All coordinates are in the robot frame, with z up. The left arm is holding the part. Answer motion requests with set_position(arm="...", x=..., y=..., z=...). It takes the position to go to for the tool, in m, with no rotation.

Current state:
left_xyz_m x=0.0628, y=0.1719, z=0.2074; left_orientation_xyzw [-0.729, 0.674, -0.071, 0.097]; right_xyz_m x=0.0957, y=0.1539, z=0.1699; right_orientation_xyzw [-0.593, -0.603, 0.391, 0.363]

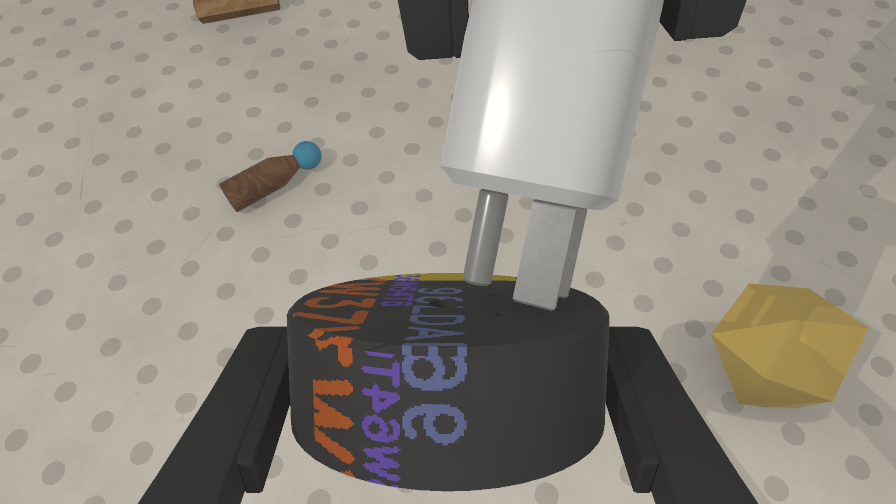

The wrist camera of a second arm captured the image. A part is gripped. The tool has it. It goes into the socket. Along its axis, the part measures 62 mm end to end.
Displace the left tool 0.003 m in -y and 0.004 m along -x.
set_position(arm="left", x=0.0588, y=0.1689, z=0.2074)

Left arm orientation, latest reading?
[-0.729, 0.674, -0.071, 0.097]
